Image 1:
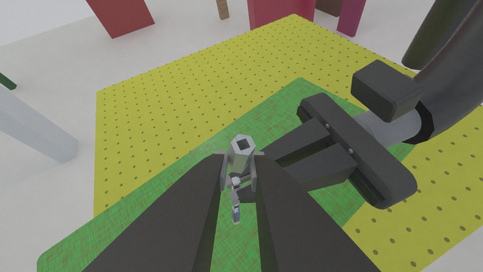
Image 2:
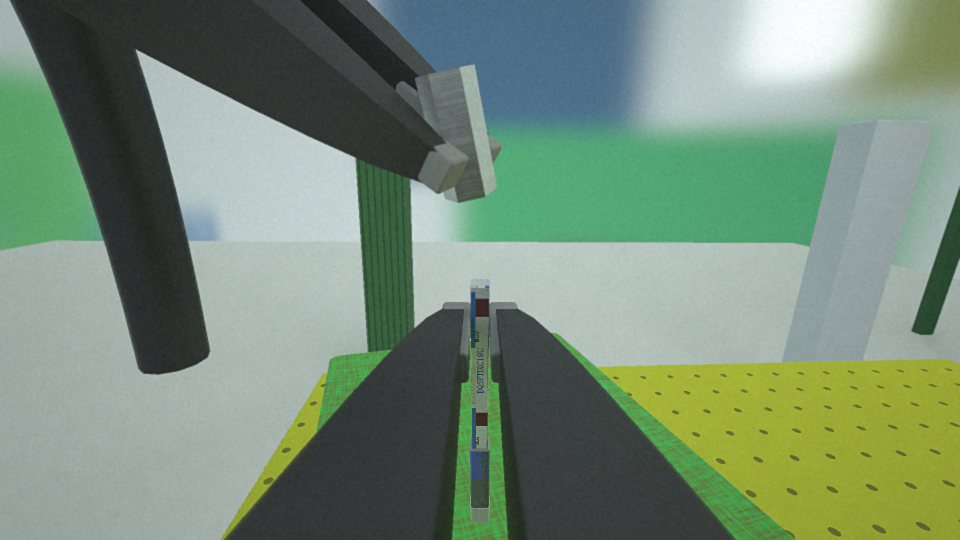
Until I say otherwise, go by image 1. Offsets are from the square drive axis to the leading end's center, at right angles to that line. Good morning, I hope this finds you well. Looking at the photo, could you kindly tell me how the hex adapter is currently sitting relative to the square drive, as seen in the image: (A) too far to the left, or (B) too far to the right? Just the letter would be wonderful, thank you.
B

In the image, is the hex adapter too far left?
No

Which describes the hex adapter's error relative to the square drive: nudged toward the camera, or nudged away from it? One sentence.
It's nudged toward the camera.

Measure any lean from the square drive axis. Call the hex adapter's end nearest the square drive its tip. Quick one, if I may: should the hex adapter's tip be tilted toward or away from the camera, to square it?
Toward

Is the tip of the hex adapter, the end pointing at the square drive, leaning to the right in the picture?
No

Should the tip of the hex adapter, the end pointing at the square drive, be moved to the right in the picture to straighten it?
Yes

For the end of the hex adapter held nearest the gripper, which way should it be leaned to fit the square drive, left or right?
left
